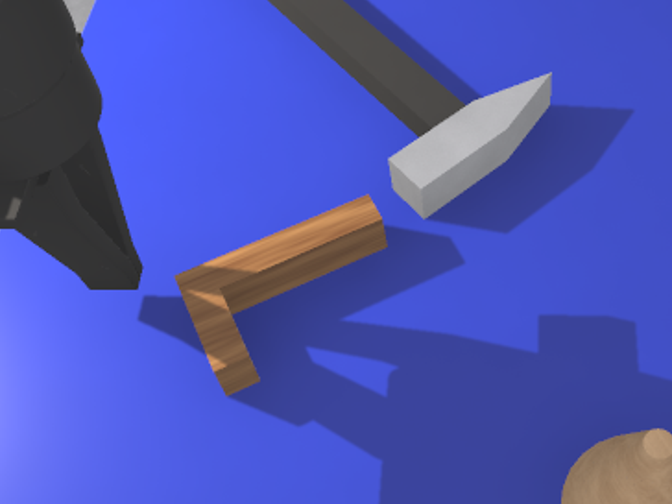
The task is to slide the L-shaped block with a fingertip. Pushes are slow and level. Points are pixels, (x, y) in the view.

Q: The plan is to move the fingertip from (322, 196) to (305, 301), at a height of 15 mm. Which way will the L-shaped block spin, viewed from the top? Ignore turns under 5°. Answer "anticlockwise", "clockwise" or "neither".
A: clockwise
